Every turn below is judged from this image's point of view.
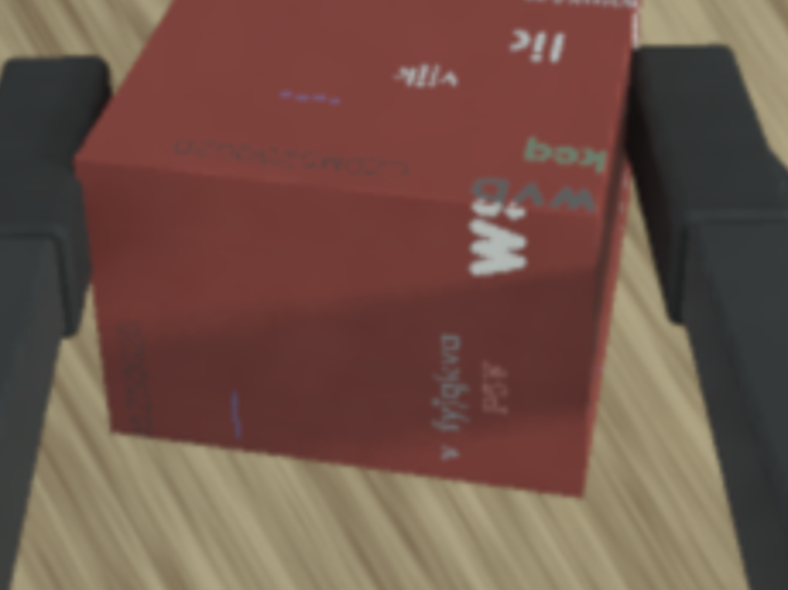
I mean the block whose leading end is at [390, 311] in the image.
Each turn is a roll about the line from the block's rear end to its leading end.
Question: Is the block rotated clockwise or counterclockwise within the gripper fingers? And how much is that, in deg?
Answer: 12.9 degrees clockwise
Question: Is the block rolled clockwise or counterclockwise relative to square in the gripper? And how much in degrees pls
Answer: 12.9 degrees clockwise
